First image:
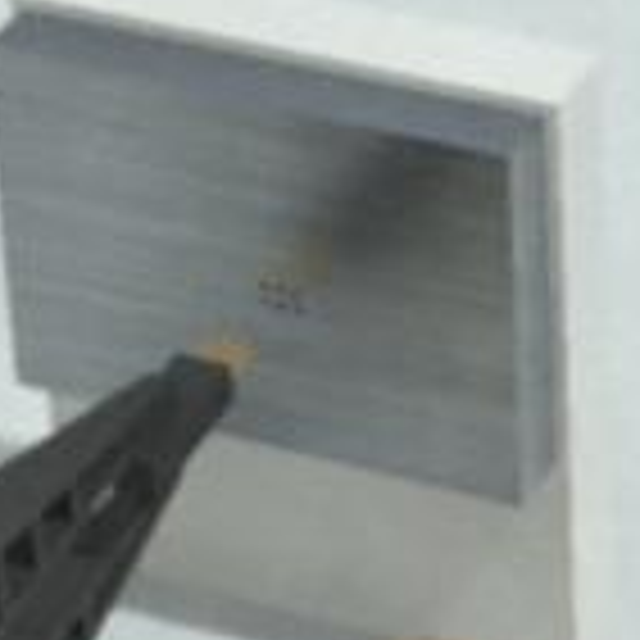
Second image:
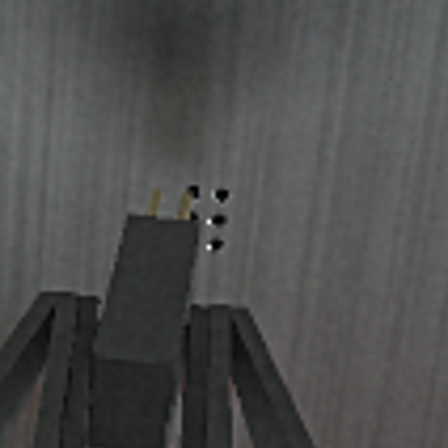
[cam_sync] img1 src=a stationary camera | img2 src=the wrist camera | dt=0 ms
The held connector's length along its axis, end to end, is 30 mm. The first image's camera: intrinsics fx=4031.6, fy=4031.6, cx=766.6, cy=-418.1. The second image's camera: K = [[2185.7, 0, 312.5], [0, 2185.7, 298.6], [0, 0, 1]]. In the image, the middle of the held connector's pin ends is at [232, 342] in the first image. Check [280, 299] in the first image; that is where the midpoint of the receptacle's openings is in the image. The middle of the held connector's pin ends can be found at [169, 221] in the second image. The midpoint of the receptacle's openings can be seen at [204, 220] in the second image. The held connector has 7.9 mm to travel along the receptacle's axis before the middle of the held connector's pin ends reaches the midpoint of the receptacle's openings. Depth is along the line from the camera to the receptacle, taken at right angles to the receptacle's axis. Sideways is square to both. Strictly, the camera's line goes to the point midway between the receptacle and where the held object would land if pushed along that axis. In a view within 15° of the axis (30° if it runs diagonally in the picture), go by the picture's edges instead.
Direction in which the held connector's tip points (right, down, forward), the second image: [0.04, -0.48, 0.87]
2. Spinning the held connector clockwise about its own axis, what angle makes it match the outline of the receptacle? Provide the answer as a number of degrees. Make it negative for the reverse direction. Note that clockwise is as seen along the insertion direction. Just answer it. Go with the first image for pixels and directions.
1
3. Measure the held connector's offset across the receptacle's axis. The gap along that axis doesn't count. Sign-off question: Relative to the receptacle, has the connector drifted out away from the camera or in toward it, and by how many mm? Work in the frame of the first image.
Out away from the camera, 4.8 mm
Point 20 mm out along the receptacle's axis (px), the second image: [200, 333]
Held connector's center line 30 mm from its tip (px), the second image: [129, 407]
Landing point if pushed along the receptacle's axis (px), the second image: [172, 180]
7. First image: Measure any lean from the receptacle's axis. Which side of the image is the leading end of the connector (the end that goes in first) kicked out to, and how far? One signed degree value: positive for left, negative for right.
2°
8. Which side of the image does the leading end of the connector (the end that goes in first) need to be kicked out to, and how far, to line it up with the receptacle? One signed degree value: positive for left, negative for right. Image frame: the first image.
-2°
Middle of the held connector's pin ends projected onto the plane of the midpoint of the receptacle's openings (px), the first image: [258, 312]
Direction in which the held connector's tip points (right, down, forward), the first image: [0.36, -0.45, 0.82]
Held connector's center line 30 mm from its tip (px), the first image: [127, 475]
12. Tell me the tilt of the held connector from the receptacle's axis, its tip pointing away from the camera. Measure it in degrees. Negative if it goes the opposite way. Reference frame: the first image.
-3
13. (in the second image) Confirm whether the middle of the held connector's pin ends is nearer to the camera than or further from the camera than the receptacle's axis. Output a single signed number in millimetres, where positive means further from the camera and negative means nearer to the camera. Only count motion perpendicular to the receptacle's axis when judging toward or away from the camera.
-3.8
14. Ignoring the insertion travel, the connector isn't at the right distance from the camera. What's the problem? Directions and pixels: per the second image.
It's too close to the camera.
